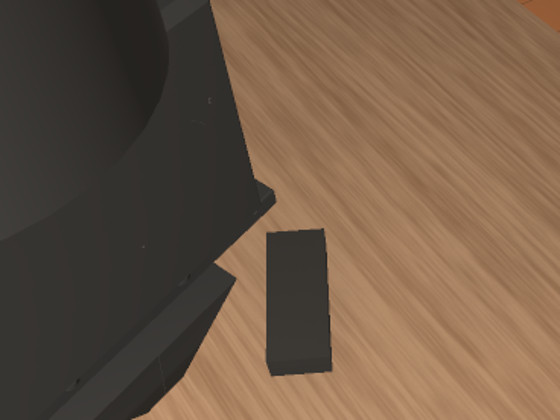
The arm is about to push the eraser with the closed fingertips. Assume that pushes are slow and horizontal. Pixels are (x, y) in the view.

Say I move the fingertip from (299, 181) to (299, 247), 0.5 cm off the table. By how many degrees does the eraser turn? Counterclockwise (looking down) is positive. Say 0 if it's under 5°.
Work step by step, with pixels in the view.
In the view, it goes mostly down.
The center of mass is at (298, 299).
The push's line passes through the center of mass.
Pushing down, through the center of mass, slides it with almost no turn.
Answer: 0
